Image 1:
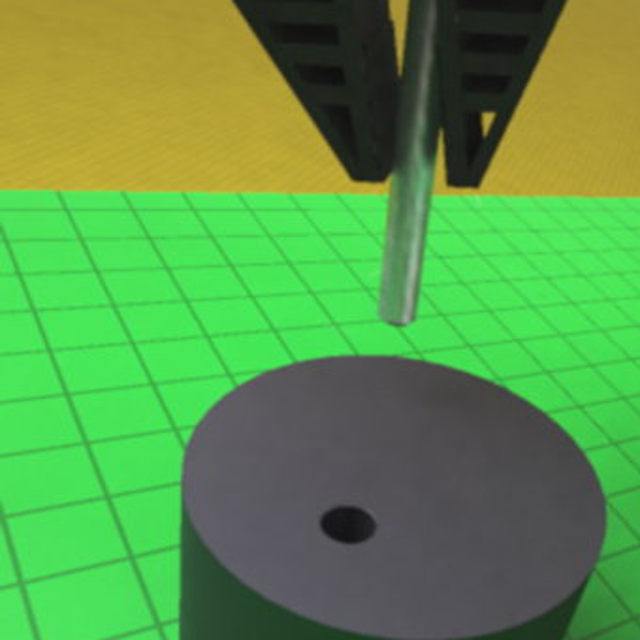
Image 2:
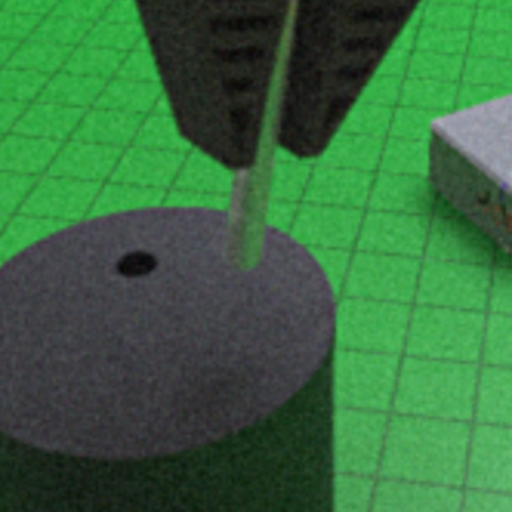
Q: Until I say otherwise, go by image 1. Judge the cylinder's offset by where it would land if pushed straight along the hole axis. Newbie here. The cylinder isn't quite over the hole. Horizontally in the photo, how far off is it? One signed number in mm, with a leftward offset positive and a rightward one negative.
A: -1.2 mm

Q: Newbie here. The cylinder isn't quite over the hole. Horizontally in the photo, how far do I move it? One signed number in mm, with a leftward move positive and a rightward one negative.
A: +1.2 mm

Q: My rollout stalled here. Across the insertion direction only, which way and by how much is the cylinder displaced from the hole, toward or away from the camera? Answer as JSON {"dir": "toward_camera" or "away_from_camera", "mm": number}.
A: {"dir": "away_from_camera", "mm": 24.1}

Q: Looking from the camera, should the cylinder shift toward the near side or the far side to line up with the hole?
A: Near side

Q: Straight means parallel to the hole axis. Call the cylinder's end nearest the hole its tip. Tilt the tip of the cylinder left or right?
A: Left

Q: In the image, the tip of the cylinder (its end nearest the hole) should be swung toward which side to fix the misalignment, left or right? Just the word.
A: left

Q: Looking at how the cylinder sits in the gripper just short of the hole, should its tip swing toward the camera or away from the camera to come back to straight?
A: Its tip should swing 7.2° away from the camera.

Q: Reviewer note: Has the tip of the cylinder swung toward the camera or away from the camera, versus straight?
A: The tip has swung 7.2° toward the camera.
